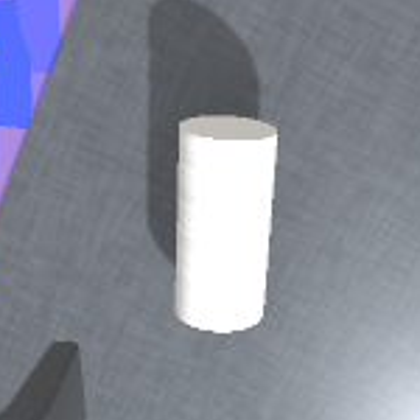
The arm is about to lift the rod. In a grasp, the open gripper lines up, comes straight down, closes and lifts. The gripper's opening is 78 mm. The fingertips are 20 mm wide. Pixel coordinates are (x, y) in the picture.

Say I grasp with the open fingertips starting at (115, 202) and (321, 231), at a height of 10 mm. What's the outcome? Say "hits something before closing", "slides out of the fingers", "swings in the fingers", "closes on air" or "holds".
holds
